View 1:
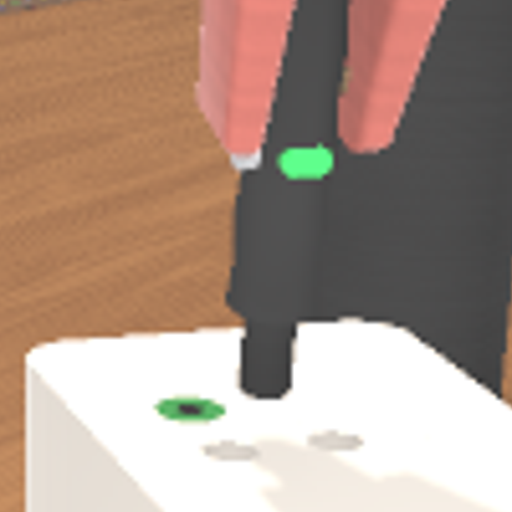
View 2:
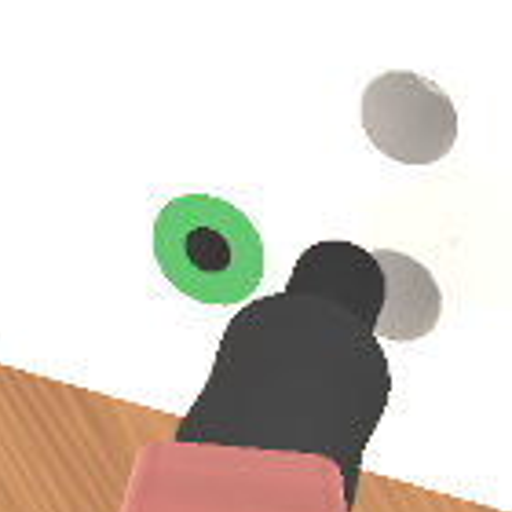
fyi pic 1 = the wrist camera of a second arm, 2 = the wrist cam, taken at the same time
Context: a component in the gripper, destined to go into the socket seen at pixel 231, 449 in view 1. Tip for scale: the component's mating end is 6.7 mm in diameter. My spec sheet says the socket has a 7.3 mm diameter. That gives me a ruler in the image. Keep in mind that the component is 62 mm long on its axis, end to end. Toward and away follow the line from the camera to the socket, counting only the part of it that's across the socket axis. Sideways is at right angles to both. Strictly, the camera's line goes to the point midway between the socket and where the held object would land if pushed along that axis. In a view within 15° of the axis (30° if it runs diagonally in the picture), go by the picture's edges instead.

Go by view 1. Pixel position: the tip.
[263, 388]
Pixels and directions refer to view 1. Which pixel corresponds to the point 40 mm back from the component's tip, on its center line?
[294, 86]
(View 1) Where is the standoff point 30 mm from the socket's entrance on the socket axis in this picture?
[242, 219]
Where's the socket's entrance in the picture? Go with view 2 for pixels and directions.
[391, 298]
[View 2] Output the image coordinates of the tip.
[340, 280]
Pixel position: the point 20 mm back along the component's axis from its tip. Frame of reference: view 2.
[274, 442]
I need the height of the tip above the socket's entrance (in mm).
7.1 mm
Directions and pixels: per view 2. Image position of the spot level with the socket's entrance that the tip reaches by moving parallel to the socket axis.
[371, 233]
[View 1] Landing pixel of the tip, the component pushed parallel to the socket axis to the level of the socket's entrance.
[261, 440]
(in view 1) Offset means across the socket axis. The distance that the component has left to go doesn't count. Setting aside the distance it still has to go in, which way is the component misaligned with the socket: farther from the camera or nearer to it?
Farther
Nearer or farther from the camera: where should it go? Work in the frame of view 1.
nearer
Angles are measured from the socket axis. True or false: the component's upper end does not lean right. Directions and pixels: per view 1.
false
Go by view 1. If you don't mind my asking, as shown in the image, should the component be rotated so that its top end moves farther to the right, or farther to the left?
Its top end should move 2° farther to the left.
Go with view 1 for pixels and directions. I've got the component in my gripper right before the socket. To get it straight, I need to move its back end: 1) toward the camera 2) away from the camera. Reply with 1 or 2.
2
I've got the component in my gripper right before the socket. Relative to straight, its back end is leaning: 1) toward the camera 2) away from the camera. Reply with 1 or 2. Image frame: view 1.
1
